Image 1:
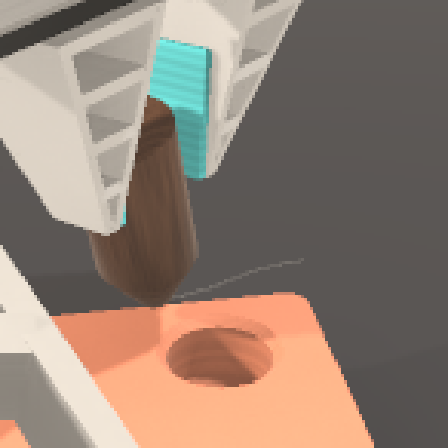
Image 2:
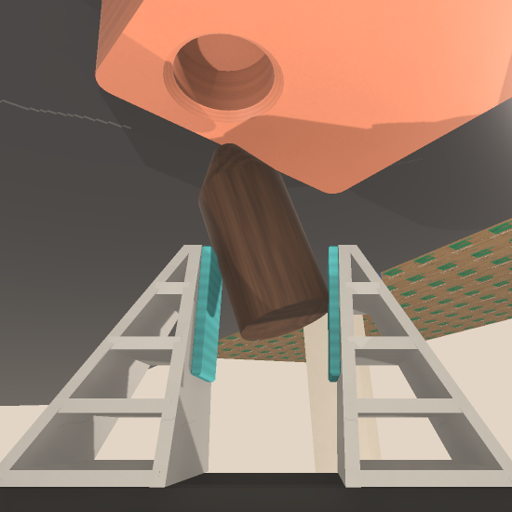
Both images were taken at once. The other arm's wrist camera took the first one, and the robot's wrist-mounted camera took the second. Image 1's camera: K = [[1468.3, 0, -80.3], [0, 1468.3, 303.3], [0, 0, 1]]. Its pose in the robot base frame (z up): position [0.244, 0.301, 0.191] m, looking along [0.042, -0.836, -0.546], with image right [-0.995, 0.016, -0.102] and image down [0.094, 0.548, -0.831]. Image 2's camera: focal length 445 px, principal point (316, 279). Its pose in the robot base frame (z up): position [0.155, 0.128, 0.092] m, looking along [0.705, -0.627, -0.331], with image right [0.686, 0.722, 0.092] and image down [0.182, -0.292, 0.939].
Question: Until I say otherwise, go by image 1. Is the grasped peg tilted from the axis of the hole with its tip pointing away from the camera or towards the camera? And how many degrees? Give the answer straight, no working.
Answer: Away, 14°
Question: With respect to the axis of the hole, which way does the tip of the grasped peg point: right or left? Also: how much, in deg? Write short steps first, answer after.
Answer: Tip at (155, 295)
30 mm back along its center line: (131, 186)
If it were straight, that would be at (153, 162)
The difference has a component of 21.1 px left
At about 5.42 px/mm, that's 21.1 / 5.42 = 3.9 mm
Its rear end leans asin(3.9 / 30) = 7° that way, so its tip points right
Answer: Right, 7°
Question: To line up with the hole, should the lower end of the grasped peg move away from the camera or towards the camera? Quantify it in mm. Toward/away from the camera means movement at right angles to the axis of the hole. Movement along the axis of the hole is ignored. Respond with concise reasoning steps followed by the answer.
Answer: Image 1: tip at (155, 295), hole at (219, 349)
Image 2: tip at (226, 152), hole at (225, 83)
Let g be the gap along the axis, d the offset away from image 1's camera, and s the offset to the right in image 1
s ≈ -12.3 mm
In image 1 it looks 10.5 mm out along the axis: 0.81 g + 0.58 d + 0.02 s = 10.5
In image 2 it looks -0.1 mm across the axis (right is positive): -0.72 d - 0.69 s = -0.1
Solving: g = 4.7 mm, d = 11.9 mm
Answer: Towards, 11.9 mm
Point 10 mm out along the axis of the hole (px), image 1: (220, 306)
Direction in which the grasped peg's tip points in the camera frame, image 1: [0.26, 0.67, 0.69]
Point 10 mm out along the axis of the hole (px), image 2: (226, 123)
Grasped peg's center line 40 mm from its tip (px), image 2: (281, 303)
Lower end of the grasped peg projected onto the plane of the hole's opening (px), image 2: (226, 136)
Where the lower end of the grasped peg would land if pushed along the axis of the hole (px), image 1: (156, 315)
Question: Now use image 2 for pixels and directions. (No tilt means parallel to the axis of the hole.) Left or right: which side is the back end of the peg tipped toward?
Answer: Right
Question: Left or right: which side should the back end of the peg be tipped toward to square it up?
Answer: Left
